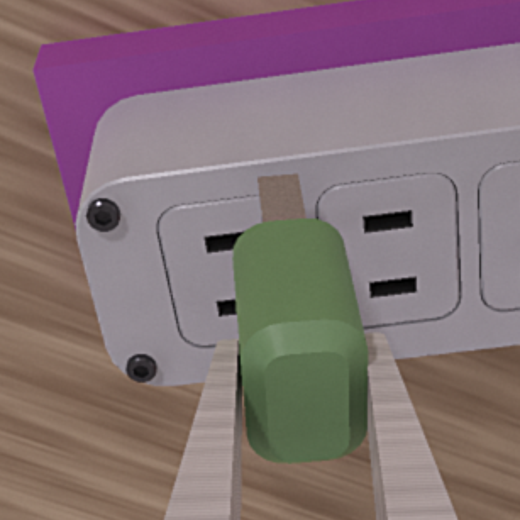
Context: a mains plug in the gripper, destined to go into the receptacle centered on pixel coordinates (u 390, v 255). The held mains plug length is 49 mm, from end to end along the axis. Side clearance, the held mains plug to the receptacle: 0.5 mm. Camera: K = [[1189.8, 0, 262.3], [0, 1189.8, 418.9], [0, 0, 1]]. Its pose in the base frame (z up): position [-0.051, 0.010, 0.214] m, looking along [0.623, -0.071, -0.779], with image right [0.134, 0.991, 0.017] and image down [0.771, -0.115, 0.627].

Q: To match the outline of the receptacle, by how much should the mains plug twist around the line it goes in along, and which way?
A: Anticlockwise, 5°.
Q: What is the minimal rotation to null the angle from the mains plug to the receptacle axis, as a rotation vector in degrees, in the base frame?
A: [3, 0, 0]
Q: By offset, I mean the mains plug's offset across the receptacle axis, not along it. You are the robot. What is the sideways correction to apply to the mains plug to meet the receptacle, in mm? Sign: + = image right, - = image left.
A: +16.9 mm
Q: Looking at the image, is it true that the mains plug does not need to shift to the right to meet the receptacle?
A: No
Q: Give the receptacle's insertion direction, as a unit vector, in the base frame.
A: [0.00, 0.00, -1.00]
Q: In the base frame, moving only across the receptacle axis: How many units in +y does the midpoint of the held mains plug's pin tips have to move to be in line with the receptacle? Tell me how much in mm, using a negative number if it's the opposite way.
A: 17.1
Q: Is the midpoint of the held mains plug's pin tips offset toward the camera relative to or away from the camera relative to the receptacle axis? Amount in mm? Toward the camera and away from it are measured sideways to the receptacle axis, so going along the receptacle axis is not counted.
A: toward, 13.2 mm
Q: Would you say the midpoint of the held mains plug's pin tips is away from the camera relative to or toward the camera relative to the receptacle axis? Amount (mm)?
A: toward, 13.2 mm
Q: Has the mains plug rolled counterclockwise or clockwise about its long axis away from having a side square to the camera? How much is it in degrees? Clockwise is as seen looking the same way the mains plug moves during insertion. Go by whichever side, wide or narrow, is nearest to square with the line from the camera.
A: clockwise, 5°
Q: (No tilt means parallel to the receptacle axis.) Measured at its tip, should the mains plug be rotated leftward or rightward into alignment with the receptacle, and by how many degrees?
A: Rightward, 3°
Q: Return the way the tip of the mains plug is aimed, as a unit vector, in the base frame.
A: [-0.01, -0.04, -1.00]
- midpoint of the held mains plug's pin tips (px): (279, 215)
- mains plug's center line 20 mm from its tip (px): (289, 283)
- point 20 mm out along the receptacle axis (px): (403, 323)
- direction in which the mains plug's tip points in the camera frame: [-0.06, -0.63, 0.78]
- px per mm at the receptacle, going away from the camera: 5.2
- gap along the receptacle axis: 5.0 mm
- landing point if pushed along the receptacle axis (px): (278, 199)
